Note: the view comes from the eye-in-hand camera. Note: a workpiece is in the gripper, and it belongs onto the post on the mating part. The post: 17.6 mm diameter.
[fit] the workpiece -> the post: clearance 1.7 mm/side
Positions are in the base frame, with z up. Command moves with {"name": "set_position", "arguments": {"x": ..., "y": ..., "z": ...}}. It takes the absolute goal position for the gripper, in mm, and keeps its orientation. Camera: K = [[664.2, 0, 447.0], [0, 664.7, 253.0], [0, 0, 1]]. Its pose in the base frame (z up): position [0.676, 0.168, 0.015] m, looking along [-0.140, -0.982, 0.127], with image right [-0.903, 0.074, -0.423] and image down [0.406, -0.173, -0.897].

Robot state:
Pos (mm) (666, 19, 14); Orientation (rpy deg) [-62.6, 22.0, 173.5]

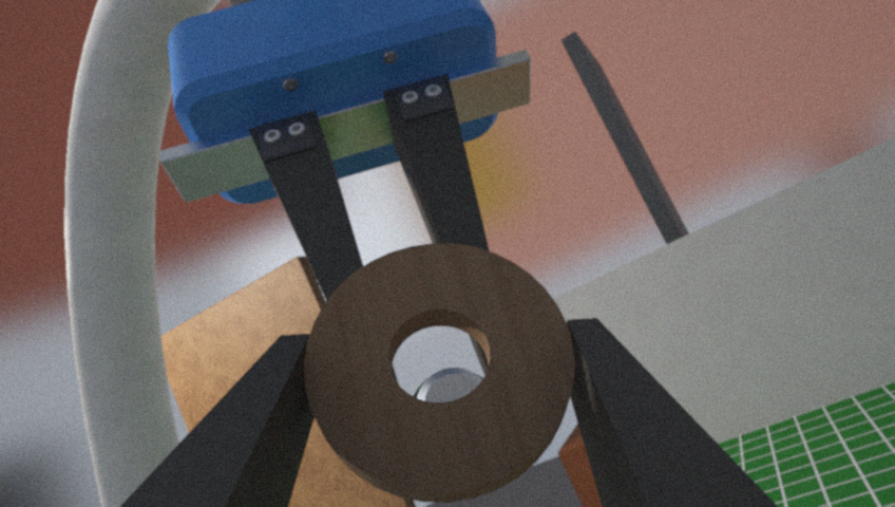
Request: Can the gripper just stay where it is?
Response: {"name": "set_position", "arguments": {"x": 666, "y": 19, "z": 14}}

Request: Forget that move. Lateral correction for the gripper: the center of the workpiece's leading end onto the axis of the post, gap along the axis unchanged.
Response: {"name": "set_position", "arguments": {"x": 666, "y": 20, "z": 8}}
